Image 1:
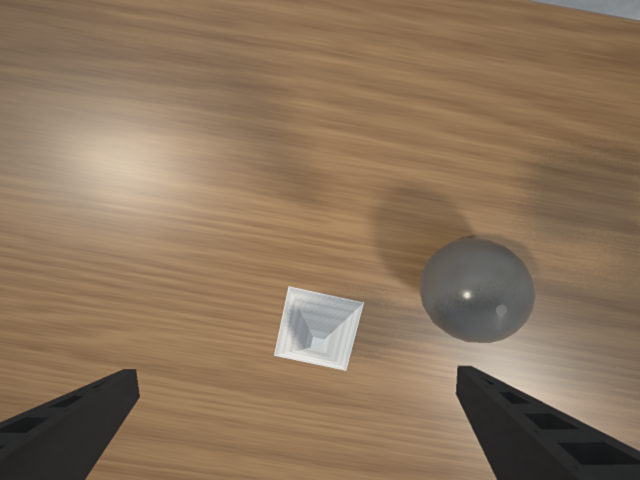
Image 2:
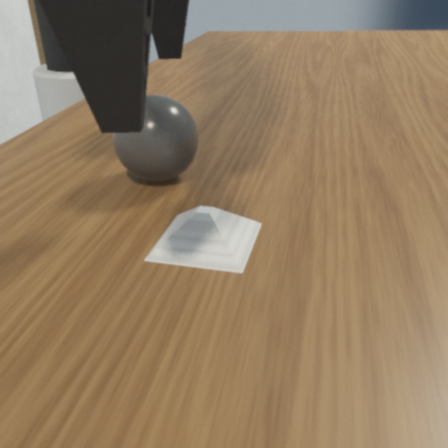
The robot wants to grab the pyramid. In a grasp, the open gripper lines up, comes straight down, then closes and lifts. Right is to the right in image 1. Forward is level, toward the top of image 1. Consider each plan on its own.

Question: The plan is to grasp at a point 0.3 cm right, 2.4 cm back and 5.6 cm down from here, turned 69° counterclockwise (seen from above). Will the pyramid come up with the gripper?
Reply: No

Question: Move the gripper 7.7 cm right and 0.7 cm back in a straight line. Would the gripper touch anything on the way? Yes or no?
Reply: No
